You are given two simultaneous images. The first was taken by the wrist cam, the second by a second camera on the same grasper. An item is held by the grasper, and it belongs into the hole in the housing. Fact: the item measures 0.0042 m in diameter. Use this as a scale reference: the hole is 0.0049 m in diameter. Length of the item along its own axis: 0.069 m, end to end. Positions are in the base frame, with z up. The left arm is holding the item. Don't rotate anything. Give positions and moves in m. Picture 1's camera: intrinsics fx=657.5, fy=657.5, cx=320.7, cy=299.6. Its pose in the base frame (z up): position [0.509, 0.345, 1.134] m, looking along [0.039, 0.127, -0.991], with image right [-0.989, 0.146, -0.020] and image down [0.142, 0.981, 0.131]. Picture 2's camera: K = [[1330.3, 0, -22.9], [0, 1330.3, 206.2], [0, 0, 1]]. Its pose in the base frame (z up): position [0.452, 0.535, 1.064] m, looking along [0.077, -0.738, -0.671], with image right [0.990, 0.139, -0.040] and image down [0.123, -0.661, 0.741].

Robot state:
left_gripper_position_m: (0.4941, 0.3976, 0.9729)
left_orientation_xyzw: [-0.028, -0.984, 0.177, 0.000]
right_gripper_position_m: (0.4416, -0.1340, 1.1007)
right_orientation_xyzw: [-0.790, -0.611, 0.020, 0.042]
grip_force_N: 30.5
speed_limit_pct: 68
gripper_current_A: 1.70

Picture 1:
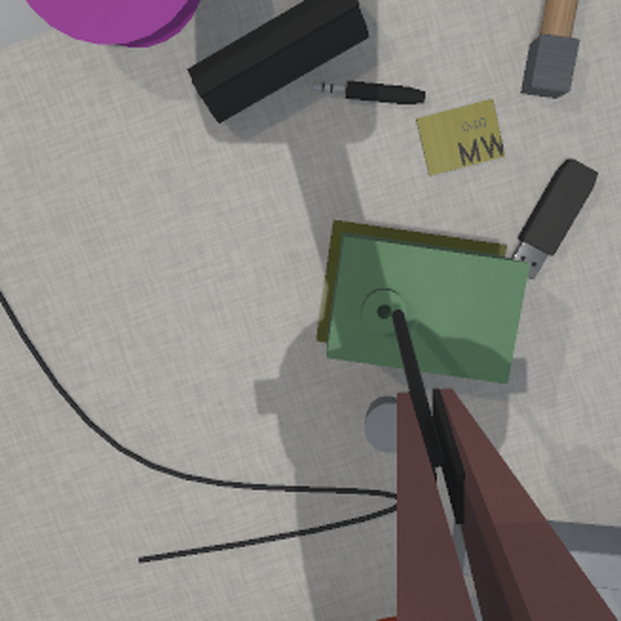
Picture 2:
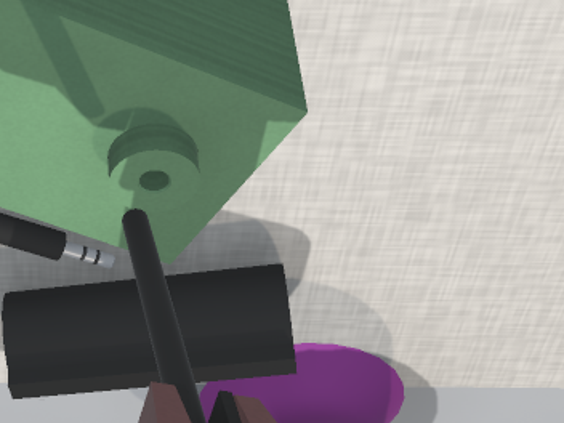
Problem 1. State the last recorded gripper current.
1.70 A
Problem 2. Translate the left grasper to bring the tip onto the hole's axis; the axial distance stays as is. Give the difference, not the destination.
(0.0037, -0.0002, 0.0000)
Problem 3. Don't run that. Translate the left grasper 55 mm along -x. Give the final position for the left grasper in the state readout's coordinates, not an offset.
(0.4391, 0.3976, 0.9729)
